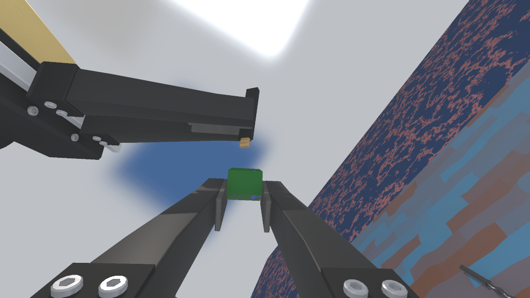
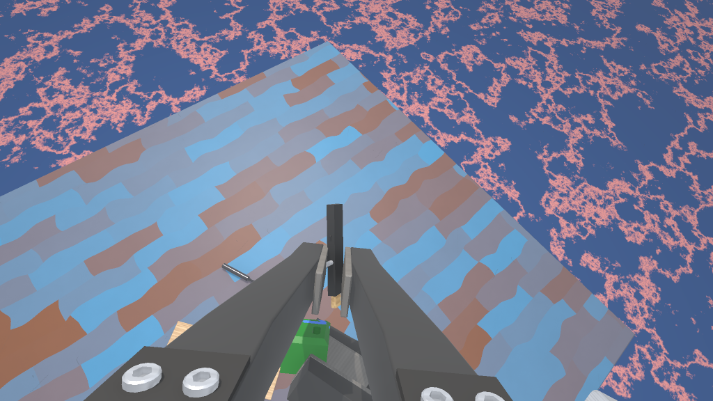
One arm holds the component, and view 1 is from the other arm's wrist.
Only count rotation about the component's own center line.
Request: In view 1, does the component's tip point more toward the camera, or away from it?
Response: toward
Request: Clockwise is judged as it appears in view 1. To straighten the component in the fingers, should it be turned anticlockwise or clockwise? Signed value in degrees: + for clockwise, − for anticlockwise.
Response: 26
